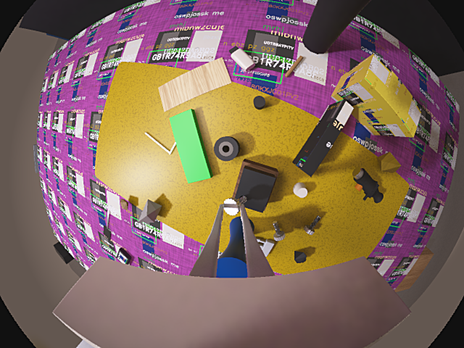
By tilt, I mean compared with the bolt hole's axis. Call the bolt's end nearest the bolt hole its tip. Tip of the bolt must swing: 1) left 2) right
1

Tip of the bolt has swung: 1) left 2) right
2
